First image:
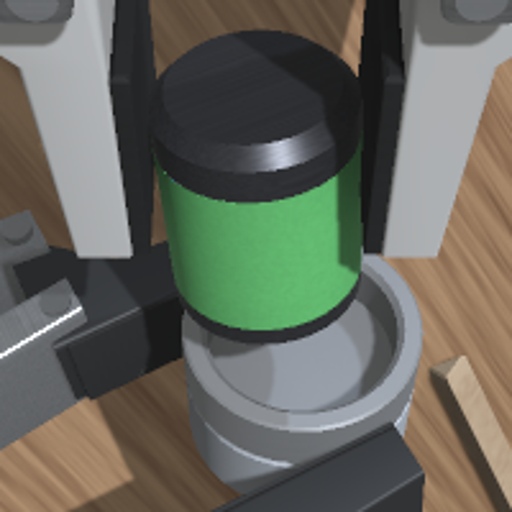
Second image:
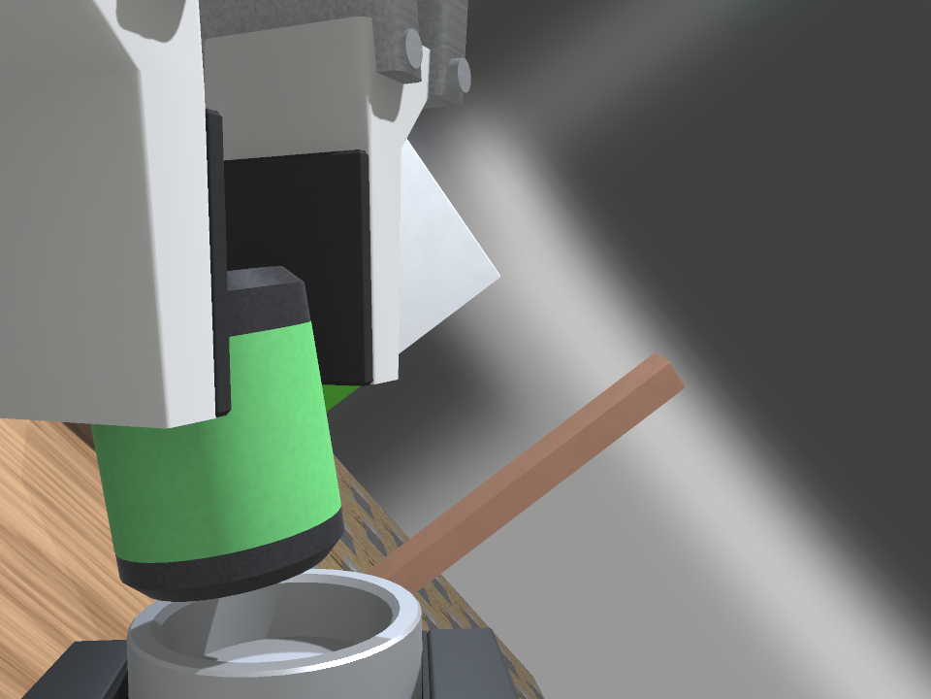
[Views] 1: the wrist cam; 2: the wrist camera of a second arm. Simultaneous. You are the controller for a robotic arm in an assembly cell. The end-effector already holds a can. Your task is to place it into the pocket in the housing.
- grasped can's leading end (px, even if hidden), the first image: (269, 285)
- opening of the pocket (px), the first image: (302, 325)
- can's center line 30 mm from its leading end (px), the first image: (253, 99)
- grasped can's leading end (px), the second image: (238, 566)
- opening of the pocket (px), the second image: (278, 612)
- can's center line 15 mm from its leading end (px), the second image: (215, 433)
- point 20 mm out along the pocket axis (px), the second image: (274, 439)
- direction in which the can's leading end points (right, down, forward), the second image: [0.15, 0.99, 0.08]
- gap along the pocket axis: 6.5 mm
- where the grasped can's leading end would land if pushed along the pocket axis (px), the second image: (240, 623)
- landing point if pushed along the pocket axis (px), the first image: (268, 314)

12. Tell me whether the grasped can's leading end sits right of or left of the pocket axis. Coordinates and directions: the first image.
left

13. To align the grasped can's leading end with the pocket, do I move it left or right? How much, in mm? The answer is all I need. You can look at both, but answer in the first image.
right, 4.7 mm

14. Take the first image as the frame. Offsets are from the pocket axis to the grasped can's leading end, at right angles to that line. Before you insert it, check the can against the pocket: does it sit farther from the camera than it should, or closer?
Farther

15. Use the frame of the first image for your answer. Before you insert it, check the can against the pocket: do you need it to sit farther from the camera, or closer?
Closer

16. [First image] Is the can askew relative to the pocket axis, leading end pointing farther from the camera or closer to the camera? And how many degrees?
closer, 7°

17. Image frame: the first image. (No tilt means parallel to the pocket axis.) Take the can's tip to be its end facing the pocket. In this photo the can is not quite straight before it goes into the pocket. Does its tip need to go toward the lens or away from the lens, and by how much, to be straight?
Away from the lens, 7°

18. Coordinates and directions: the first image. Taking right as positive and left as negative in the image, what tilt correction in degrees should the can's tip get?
-4°

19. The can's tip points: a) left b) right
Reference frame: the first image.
b

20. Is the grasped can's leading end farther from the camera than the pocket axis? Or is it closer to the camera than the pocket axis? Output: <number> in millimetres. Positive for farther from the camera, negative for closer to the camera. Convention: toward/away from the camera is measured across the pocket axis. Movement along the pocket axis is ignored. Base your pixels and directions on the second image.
-2.5
